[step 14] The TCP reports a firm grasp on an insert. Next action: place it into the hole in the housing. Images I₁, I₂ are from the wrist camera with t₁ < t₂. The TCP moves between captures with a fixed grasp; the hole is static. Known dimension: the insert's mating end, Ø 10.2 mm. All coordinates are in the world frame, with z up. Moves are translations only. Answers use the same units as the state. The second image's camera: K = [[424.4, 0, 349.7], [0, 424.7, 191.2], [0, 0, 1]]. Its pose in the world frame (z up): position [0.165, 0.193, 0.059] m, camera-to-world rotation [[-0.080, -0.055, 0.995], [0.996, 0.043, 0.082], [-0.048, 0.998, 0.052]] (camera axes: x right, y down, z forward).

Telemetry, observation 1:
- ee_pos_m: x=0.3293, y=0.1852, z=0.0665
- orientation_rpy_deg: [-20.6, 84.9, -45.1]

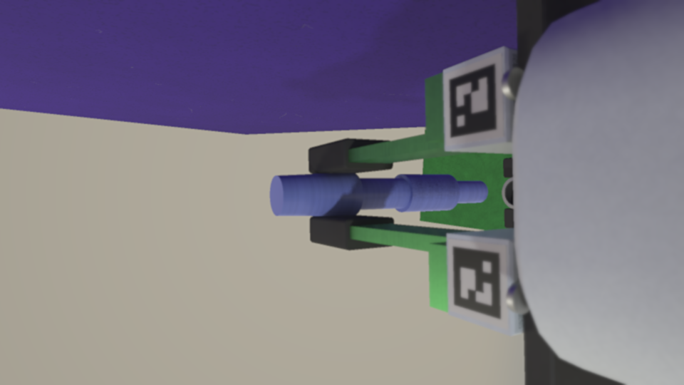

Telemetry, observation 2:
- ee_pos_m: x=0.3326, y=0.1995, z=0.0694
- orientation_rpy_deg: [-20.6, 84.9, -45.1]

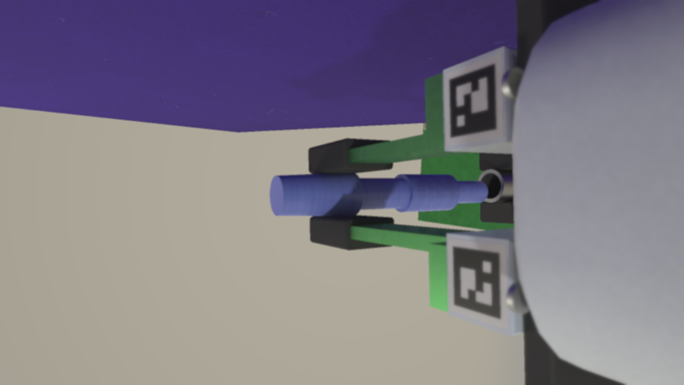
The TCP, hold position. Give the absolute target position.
x=0.3326, y=0.1995, z=0.0694
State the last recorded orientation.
[-20.6, 84.9, -45.1]
